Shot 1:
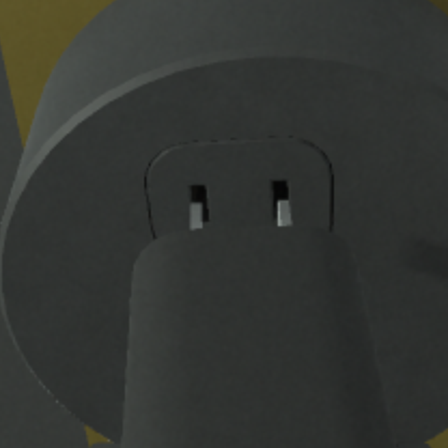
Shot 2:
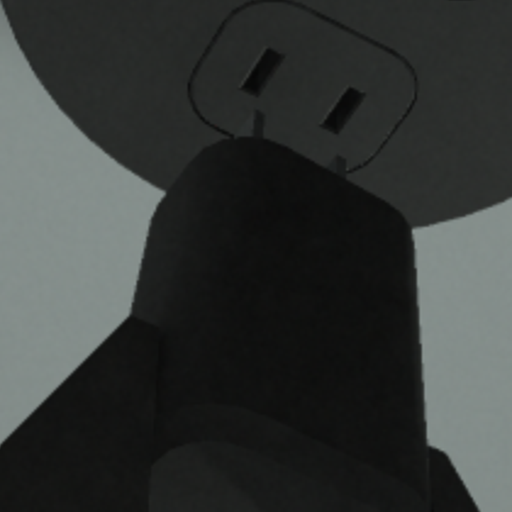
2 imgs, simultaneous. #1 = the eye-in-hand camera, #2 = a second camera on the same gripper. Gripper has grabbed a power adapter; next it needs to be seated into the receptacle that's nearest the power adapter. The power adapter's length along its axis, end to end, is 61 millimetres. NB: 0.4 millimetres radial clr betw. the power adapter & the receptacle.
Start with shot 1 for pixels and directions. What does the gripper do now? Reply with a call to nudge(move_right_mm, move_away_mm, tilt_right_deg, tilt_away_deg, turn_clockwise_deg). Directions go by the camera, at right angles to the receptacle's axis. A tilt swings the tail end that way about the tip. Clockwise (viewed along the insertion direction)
nudge(0.1, 3.6, -3, 0, -3)
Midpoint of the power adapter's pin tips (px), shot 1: (239, 218)
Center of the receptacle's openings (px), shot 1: (240, 203)
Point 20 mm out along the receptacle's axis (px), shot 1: (240, 284)
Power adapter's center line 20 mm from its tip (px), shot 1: (246, 305)
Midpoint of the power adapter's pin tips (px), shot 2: (288, 149)
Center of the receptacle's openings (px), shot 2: (302, 91)
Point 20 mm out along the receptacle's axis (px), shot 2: (303, 181)
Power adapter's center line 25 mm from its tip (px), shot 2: (278, 275)
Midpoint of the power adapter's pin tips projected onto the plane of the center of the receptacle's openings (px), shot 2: (288, 109)
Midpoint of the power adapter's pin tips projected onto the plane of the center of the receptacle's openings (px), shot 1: (239, 184)

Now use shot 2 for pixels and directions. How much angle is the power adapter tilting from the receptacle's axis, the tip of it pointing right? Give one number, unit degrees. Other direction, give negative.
+2

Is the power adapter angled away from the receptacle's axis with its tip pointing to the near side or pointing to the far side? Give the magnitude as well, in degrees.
Far side, 1°

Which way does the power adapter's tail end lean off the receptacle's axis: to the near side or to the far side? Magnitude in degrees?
Near side, 1°
